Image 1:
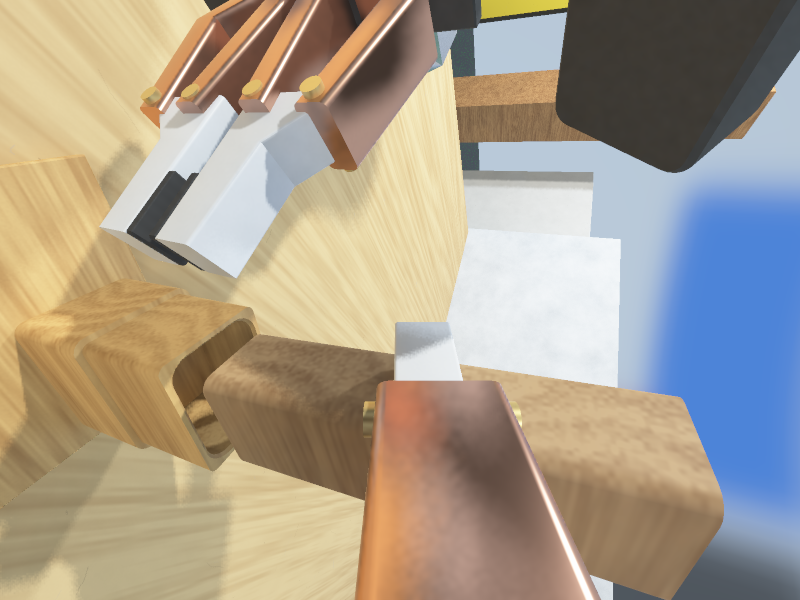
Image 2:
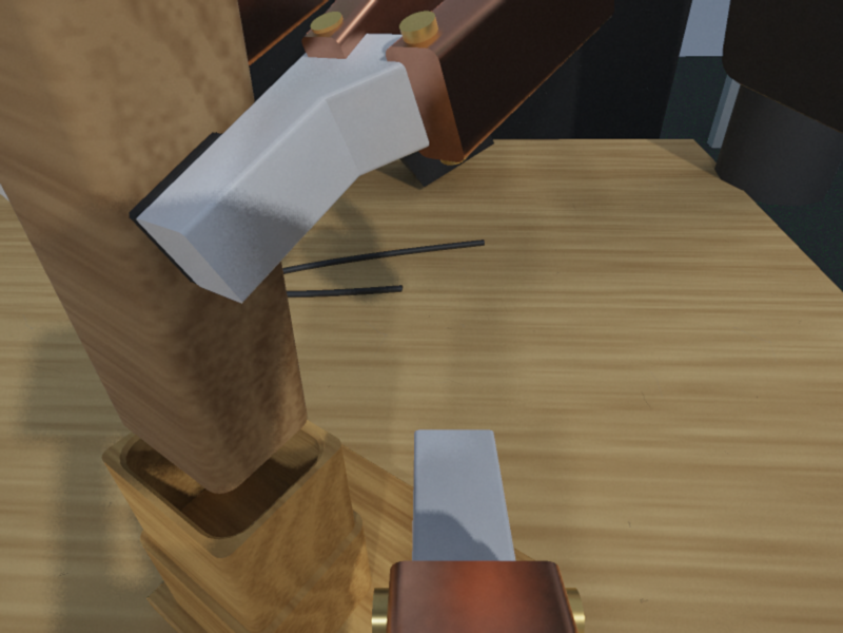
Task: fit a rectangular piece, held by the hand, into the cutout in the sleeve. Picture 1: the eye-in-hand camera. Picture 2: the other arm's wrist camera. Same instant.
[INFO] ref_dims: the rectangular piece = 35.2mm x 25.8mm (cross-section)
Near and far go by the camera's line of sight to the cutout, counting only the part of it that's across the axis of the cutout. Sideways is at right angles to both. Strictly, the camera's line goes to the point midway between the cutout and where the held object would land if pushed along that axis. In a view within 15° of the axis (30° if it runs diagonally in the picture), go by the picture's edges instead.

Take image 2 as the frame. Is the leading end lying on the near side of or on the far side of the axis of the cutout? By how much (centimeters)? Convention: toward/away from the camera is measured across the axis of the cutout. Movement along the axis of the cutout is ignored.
0.0 cm

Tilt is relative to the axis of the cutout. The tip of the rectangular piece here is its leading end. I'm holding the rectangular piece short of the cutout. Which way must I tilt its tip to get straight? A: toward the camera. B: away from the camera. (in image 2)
A

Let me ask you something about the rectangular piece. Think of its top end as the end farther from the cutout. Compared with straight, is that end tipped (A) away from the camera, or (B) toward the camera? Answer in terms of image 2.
B

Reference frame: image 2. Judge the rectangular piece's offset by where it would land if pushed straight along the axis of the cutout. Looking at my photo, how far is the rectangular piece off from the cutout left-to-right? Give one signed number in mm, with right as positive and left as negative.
+1 mm

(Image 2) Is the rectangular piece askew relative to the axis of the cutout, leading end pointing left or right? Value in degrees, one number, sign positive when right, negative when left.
-1.0
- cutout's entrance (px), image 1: [232, 387]
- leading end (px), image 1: [253, 396]
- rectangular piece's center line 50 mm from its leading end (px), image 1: [398, 431]
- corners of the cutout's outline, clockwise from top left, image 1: [167, 372], [247, 314], [275, 397], [216, 463]
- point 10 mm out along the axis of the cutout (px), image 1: [255, 394]
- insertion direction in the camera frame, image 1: [-0.93, -0.14, 0.33]
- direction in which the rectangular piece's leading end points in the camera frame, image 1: [-0.93, -0.08, 0.36]
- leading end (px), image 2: [215, 416]
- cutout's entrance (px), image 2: [222, 449]
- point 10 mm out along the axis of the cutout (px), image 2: [211, 419]
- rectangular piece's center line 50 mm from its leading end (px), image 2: [146, 212]
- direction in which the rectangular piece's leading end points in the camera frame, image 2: [-0.02, 0.77, 0.64]
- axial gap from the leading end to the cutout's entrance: 1.0 cm
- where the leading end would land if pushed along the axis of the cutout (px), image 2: [226, 446]
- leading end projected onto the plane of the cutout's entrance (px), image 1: [229, 389]
